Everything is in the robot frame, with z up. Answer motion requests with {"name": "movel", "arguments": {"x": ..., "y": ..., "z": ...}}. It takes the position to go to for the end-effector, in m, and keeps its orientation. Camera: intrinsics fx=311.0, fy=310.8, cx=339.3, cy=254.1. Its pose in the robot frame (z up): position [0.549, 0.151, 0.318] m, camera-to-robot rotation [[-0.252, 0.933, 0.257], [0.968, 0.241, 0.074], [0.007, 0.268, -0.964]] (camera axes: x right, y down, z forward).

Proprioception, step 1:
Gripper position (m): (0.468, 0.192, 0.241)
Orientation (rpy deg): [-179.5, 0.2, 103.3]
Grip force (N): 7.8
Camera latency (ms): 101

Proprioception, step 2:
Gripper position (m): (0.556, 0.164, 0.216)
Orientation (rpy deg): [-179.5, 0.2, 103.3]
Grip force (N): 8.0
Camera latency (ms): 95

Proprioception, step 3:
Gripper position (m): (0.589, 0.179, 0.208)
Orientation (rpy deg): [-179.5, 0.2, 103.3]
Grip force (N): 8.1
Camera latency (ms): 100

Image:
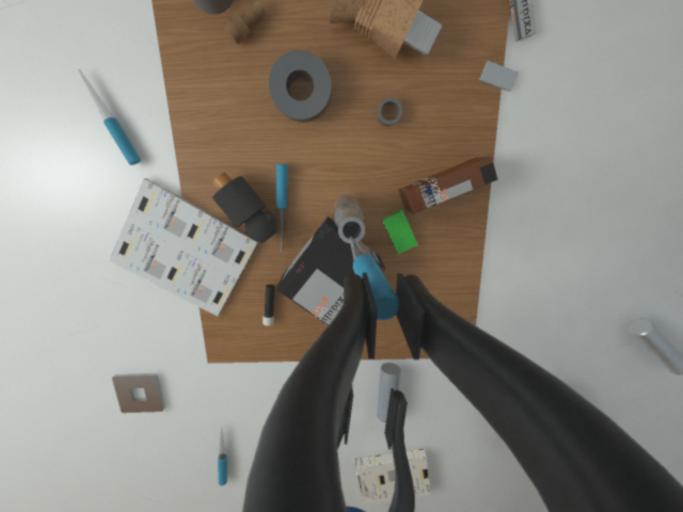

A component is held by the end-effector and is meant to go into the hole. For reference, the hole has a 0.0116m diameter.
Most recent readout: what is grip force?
8.1 N

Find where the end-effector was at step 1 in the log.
(0.468, 0.192, 0.241)

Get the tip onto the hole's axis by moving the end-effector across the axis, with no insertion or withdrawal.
{"name": "movel", "arguments": {"x": 0.584, "y": 0.178, "z": 0.208}}
